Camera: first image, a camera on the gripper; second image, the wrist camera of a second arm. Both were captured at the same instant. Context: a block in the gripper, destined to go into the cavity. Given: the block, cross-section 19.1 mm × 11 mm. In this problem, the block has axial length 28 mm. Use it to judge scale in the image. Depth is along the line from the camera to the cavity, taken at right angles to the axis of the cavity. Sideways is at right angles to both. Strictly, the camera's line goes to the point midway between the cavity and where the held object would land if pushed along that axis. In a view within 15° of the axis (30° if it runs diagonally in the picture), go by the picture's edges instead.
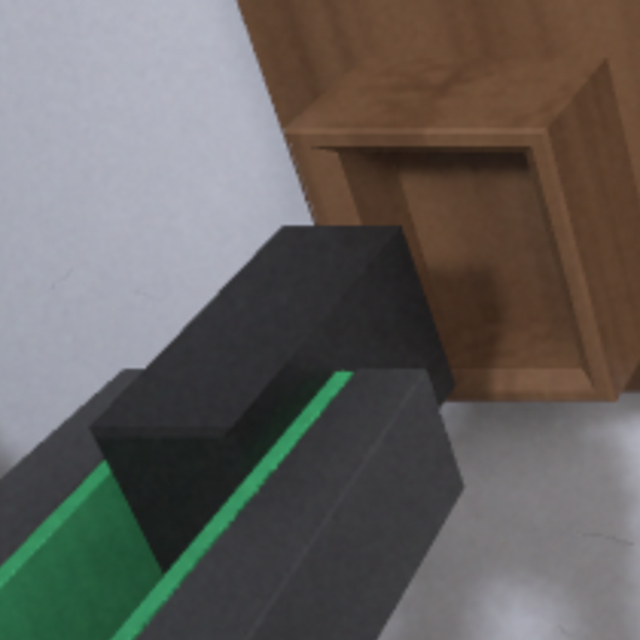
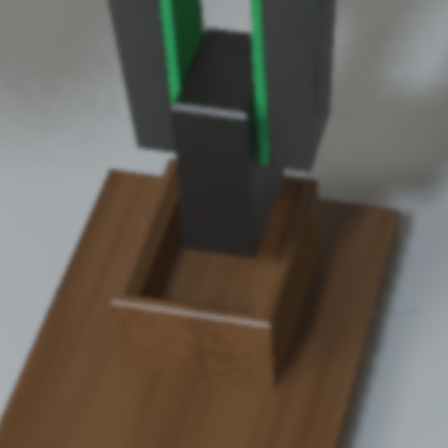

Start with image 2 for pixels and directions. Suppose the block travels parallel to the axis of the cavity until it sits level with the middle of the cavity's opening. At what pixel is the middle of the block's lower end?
(238, 248)
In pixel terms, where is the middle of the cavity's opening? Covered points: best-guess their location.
(217, 237)
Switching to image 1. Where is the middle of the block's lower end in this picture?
(374, 304)
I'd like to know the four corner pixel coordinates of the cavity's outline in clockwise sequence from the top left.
(328, 161), (517, 161), (575, 378), (400, 378)
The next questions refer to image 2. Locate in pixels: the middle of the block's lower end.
(235, 214)
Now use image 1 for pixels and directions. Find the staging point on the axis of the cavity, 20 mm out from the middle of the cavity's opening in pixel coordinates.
(351, 405)
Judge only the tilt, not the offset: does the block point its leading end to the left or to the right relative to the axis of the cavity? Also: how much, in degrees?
Left, 1°
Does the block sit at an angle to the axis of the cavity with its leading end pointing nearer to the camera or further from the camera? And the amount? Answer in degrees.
Nearer, 1°
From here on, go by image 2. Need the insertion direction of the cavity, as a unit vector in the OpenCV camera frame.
[-0.01, 0.66, 0.75]
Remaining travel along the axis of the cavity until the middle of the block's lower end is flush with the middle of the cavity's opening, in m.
0.0075 m
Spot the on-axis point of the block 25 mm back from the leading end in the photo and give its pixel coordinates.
(227, 84)
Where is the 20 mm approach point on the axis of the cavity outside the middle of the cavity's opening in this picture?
(208, 142)
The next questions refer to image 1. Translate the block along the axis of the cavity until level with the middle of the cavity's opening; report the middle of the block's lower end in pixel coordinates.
(413, 259)
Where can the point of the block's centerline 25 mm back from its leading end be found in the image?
(220, 496)
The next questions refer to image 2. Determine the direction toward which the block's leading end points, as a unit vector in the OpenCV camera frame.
[-0.02, 0.69, 0.73]
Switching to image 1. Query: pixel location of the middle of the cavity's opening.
(456, 274)
